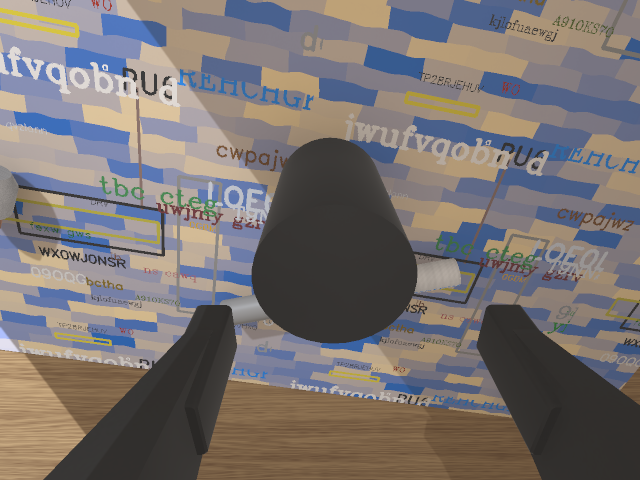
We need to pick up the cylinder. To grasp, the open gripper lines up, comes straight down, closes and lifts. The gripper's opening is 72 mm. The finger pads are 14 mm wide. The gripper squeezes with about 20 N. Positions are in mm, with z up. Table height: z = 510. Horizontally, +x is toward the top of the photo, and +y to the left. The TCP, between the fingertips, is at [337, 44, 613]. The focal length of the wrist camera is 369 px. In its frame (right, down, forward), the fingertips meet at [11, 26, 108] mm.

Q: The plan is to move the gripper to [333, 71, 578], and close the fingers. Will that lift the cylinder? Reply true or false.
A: false

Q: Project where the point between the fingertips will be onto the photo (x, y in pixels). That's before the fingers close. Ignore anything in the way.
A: [276, 272]

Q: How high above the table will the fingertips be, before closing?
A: 68 mm

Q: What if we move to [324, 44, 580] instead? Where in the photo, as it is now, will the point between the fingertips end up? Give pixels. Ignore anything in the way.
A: [348, 294]

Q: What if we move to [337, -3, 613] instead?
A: [517, 327]
